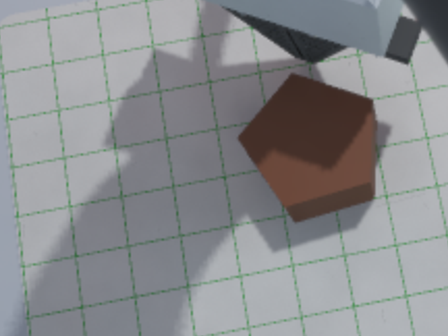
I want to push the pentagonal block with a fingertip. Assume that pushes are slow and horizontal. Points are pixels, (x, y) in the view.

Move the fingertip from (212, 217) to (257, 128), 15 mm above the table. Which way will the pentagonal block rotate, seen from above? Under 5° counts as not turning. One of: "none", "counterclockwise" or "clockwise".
clockwise
